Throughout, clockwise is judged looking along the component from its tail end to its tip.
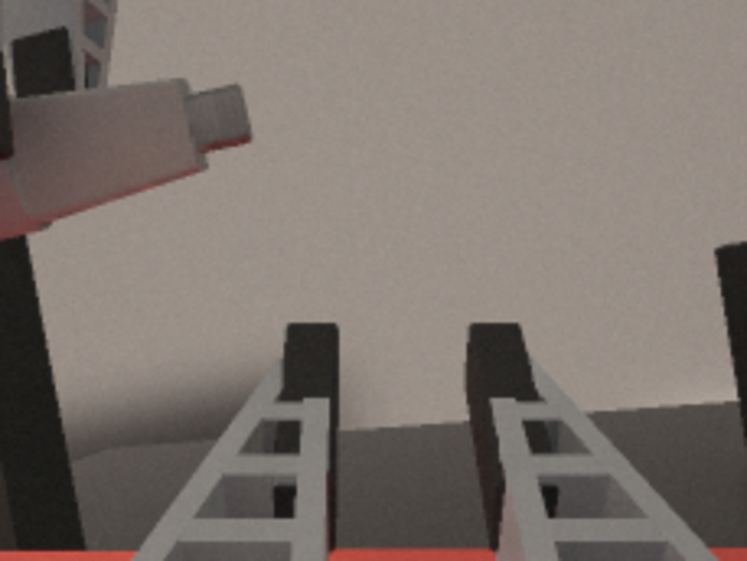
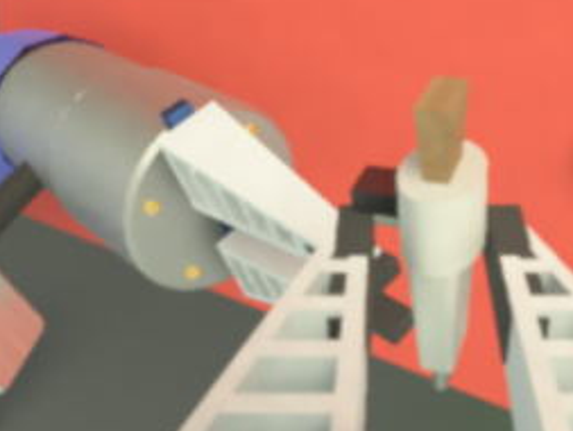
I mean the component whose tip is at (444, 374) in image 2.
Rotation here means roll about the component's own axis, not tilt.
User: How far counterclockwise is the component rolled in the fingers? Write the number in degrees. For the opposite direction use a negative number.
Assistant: -18.1
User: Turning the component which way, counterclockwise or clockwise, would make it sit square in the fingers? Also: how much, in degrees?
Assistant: 18.1° counterclockwise
